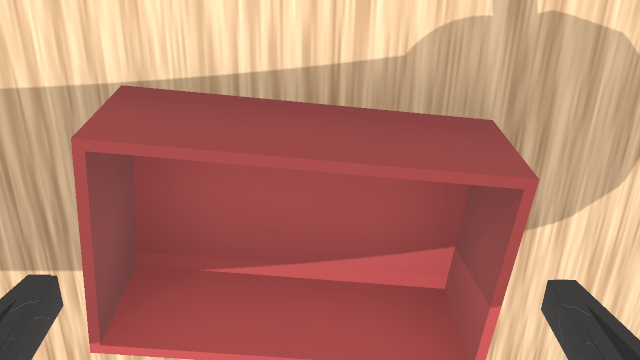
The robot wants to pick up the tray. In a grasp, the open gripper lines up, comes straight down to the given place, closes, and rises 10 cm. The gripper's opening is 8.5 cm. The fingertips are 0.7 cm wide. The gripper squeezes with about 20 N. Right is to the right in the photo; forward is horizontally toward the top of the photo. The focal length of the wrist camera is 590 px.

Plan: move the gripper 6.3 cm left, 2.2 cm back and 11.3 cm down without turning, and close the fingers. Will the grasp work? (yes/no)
yes

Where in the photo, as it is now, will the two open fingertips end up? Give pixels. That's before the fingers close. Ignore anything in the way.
(16, 150) and (251, 153)

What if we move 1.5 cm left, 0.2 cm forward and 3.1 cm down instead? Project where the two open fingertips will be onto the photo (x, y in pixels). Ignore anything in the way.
(42, 195) and (427, 200)

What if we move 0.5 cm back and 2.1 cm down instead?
(103, 249) and (504, 253)
